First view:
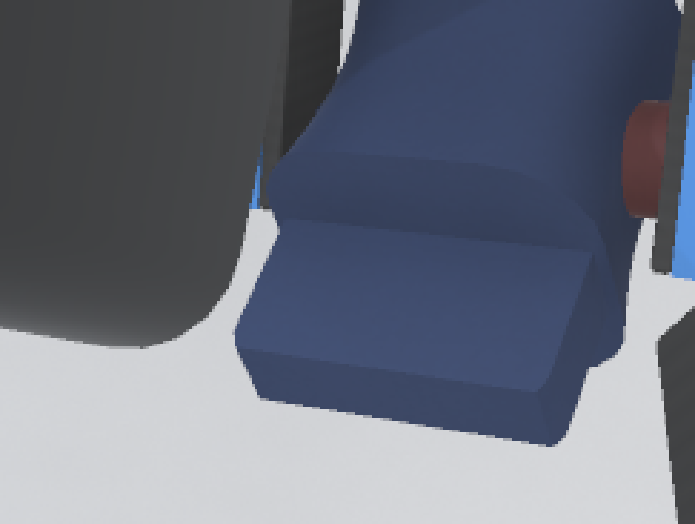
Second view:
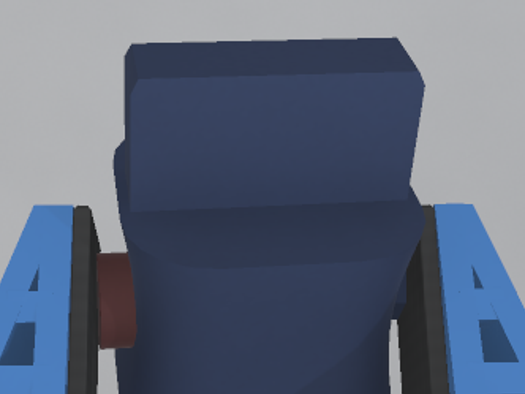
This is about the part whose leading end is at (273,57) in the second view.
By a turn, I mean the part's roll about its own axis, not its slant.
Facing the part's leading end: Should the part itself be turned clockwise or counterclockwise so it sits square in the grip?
clockwise
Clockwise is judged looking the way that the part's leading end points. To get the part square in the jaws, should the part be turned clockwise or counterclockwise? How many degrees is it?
counterclockwise, 7°
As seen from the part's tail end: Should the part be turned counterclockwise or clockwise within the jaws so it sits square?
counterclockwise
